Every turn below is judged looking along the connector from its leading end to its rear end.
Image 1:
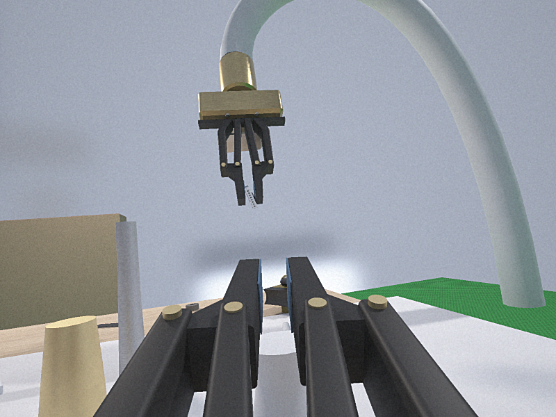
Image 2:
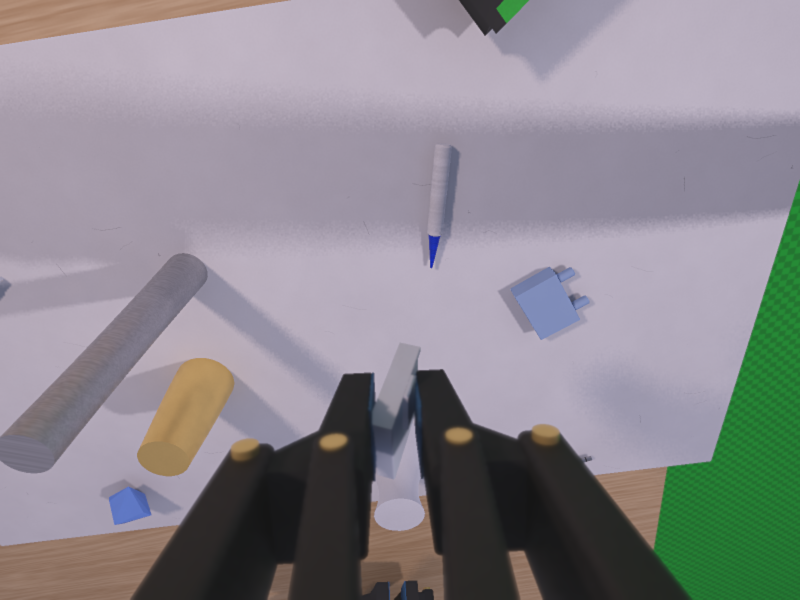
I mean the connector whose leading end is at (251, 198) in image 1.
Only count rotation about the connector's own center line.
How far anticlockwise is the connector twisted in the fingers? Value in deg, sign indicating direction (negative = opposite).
19
